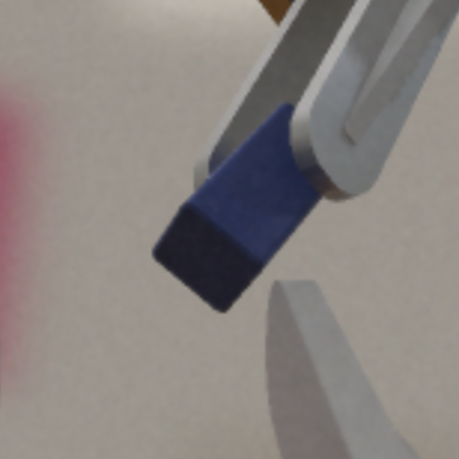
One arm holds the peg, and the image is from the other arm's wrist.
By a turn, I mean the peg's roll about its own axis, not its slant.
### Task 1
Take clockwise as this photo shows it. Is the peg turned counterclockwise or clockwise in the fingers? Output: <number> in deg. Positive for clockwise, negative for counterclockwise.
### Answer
-23.8
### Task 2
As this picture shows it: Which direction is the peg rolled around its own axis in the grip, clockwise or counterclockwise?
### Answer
counterclockwise
